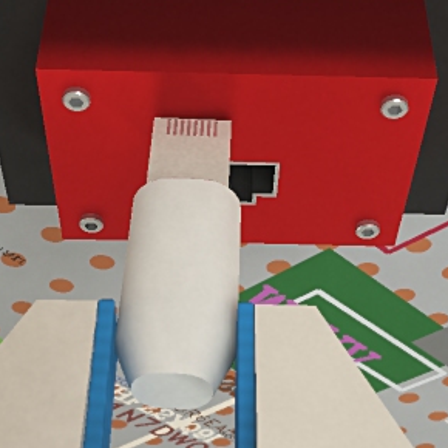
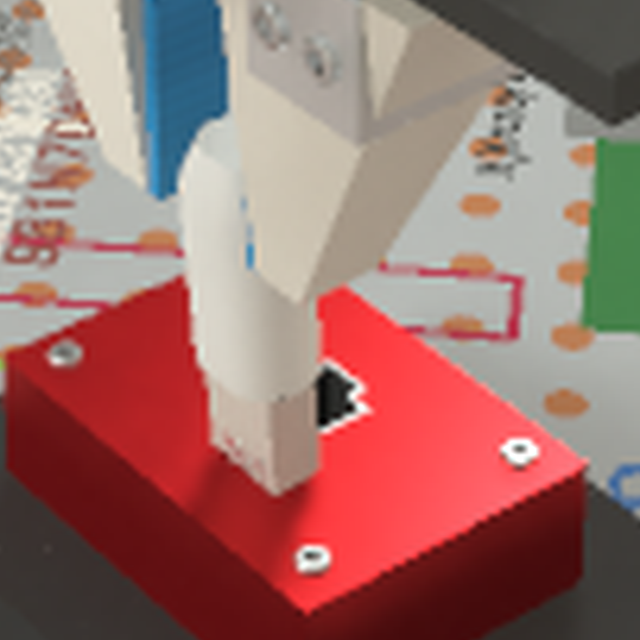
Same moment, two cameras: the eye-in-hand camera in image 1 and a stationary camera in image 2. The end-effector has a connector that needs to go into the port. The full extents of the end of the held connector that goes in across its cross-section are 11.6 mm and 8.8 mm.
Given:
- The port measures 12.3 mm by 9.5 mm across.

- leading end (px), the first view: [192, 134]
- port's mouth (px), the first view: [236, 179]
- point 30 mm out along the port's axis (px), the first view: [235, 339]
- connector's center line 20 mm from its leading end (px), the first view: [185, 230]
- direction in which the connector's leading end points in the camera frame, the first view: [0.04, -0.70, 0.71]
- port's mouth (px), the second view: [305, 395]
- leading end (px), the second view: [267, 458]
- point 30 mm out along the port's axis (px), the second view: [306, 186]
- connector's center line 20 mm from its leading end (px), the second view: [255, 328]
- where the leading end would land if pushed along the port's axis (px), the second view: [267, 462]
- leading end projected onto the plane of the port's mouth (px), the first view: [192, 131]

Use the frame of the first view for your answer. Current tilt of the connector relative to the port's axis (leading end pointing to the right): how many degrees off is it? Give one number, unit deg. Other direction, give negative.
1.5

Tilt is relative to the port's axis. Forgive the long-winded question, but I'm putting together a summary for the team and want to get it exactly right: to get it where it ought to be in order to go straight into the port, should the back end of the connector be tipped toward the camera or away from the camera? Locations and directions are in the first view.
Away

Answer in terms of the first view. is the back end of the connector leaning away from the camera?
no

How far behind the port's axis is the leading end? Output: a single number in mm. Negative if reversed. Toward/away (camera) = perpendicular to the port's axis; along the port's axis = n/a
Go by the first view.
-11.2

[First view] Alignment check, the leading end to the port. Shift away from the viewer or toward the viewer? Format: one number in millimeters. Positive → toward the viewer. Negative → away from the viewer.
-11.2

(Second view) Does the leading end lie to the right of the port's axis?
no

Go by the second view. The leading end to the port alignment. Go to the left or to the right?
right
